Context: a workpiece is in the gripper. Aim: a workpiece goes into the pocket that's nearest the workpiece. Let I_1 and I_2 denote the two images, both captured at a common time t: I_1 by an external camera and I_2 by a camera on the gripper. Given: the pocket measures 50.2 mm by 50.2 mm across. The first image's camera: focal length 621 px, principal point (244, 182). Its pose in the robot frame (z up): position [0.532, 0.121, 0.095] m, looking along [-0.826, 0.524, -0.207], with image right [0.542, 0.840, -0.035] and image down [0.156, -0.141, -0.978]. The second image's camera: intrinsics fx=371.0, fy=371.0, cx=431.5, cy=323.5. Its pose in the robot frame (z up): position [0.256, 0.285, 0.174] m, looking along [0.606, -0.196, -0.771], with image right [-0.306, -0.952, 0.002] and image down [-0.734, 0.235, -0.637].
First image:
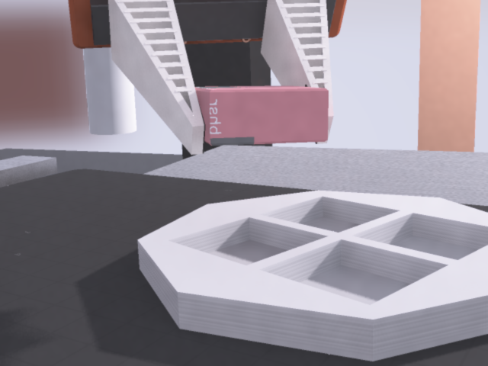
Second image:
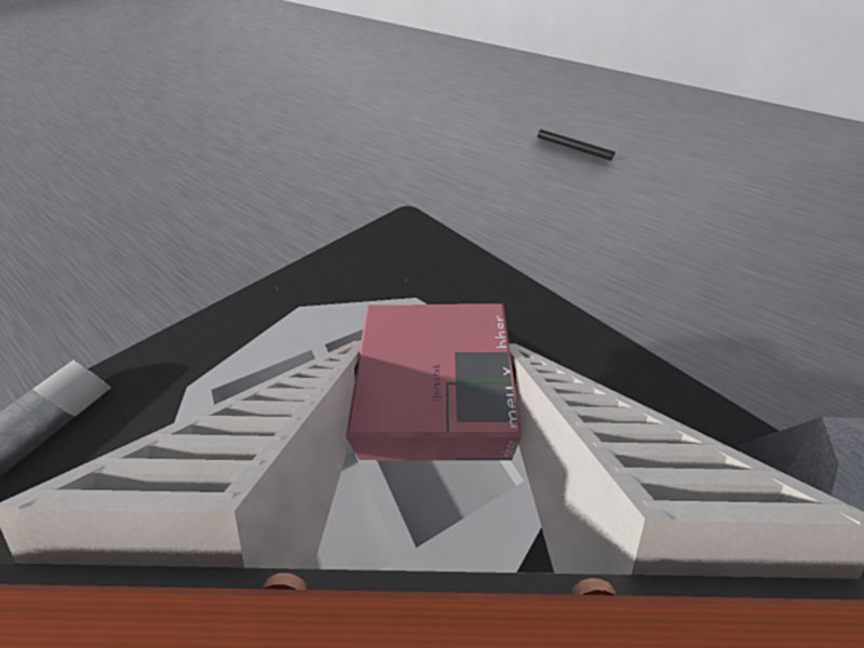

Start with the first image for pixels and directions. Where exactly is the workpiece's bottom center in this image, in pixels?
(254, 137)
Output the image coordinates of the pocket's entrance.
(247, 238)
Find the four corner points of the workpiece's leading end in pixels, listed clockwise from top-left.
(192, 134), (288, 131), (324, 141), (212, 145)
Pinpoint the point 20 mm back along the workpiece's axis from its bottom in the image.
(254, 89)
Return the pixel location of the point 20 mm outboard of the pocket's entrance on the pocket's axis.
(246, 194)
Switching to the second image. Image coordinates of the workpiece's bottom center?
(435, 393)
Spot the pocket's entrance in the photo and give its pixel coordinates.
(441, 457)
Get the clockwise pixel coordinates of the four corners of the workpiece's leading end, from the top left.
(377, 340), (494, 339), (508, 458), (362, 458)
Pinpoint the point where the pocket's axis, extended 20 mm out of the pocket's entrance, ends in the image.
(442, 438)
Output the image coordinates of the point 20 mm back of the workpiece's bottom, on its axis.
(433, 362)
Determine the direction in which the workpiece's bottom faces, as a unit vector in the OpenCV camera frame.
[0.03, 0.62, 0.78]
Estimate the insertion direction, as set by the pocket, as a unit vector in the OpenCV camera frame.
[0.00, 0.64, 0.77]
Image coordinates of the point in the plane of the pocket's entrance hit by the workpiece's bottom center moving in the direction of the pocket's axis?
(434, 443)
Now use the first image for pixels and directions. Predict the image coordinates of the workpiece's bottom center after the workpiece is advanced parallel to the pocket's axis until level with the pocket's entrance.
(257, 241)
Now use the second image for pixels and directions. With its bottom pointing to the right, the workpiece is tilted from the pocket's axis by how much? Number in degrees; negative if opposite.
2
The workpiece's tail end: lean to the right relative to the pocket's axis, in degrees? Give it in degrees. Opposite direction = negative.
-2
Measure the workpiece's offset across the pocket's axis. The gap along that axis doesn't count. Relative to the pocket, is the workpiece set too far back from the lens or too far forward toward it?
Too far back from the lens, 6 mm.
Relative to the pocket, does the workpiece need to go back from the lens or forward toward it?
Forward toward the lens, 6 mm.
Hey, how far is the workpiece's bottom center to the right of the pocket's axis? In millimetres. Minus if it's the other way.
-3
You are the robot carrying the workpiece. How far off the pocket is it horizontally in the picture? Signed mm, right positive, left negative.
-3 mm
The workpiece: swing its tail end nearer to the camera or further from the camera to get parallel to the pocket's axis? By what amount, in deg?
further, 1°
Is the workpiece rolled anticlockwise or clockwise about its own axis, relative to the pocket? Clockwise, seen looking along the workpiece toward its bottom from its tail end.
clockwise
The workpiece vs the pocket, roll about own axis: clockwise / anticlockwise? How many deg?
clockwise, 29°
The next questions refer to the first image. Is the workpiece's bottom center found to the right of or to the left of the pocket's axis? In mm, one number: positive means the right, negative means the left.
4
